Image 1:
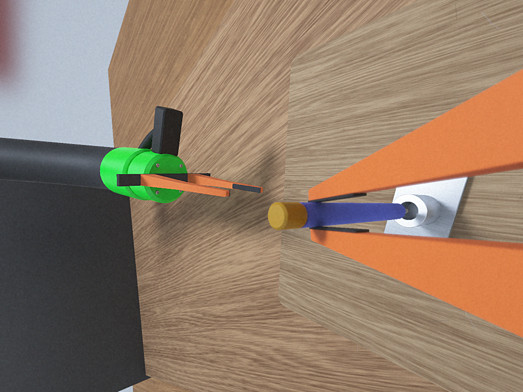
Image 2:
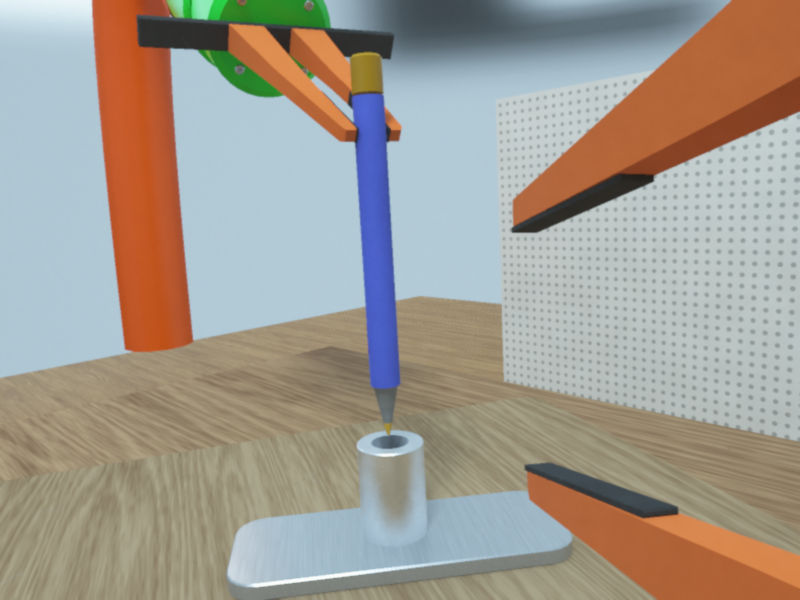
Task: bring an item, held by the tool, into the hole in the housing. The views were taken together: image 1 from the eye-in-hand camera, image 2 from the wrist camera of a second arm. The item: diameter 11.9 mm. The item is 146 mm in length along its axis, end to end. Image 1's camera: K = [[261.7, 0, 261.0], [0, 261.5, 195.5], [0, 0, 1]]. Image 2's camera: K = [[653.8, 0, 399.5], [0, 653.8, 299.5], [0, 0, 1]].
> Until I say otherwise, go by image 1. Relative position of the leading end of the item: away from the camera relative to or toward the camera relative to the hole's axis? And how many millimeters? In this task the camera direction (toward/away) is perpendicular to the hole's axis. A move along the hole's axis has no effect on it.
toward, 0.9 mm

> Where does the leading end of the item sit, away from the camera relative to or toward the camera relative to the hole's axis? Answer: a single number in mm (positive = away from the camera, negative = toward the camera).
-0.9
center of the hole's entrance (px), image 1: (407, 210)
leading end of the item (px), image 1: (407, 210)
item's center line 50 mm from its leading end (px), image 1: (379, 211)
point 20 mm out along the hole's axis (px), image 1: (397, 211)
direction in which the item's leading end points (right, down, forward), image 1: [0.75, 0.02, 0.66]
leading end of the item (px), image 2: (388, 434)
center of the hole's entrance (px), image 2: (390, 441)
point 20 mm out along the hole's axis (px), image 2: (387, 393)
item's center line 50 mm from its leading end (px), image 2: (381, 311)
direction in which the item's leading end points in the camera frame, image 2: [0.06, 0.99, 0.15]
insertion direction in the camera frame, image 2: [0.05, 0.99, 0.15]
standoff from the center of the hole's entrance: 2.8 mm
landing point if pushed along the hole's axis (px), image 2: (388, 441)
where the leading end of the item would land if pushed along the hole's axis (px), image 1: (409, 210)

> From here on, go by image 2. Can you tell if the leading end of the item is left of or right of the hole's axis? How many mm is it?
left, 0.4 mm
